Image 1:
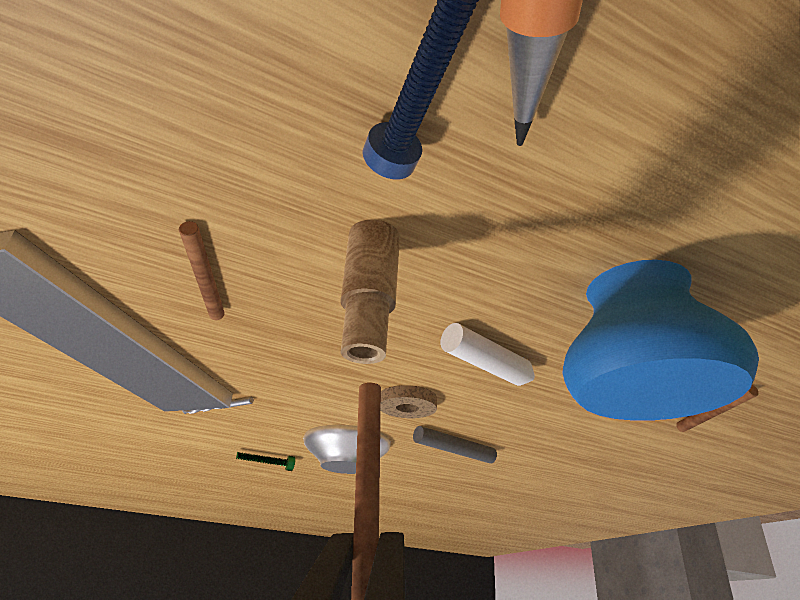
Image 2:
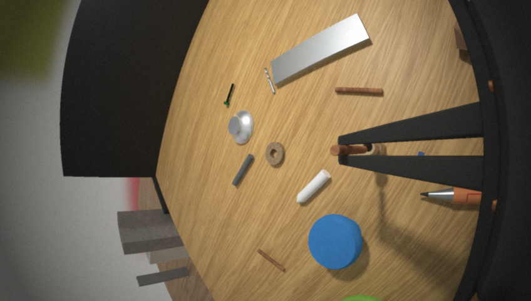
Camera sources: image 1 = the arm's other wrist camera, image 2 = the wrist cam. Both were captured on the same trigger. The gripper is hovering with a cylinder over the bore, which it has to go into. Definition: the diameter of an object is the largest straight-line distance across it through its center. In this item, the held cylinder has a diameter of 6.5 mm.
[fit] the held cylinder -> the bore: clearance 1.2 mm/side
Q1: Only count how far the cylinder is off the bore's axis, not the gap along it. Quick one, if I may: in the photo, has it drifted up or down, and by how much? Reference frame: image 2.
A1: Down, 2.9 mm

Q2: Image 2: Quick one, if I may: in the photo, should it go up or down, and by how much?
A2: Up, 2.9 mm

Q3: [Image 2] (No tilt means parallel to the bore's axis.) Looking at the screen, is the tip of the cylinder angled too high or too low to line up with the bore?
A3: Too high

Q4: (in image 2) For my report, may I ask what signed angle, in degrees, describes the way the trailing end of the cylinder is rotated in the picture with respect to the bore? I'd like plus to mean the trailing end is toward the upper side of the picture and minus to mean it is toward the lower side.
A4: -3°

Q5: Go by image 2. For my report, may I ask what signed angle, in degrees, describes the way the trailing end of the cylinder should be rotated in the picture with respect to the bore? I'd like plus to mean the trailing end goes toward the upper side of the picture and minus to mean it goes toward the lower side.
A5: +3°
